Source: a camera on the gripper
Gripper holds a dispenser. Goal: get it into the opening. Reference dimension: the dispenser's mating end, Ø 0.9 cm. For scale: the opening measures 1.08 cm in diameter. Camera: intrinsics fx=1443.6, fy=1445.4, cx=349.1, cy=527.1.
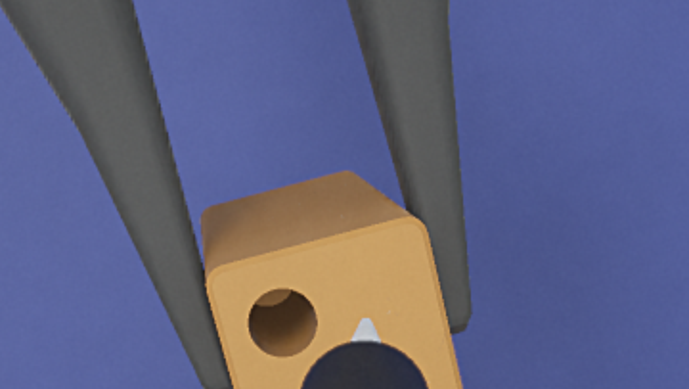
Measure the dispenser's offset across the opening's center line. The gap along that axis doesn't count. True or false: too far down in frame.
False
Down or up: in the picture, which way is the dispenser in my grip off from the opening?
up
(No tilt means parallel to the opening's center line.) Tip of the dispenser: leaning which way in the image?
Right
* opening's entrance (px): [282, 323]
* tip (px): [366, 324]
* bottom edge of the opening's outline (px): [283, 357]
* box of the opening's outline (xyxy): [248, 288, 317, 357]
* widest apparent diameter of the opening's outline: 69 px
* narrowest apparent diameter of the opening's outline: 69 px
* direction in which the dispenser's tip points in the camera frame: [0.01, -0.32, 0.95]
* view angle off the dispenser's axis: 11°
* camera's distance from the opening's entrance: 22.7 cm
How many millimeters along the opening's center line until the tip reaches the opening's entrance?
Can't tell exactly from nearly end-on: probably 13 to 37 mm. A look from the side would settle it.
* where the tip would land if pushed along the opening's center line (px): [351, 302]
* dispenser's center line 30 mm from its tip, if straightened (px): [394, 367]
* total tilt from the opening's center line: 7°
